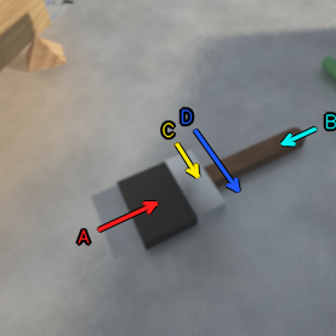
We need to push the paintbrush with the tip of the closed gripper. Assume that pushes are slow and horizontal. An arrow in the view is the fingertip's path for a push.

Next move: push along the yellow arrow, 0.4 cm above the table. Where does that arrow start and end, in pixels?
From (177, 144) to (197, 175)

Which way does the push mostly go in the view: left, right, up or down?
down

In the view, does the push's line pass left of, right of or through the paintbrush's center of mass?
Through it

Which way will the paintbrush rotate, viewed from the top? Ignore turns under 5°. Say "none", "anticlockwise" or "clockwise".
none
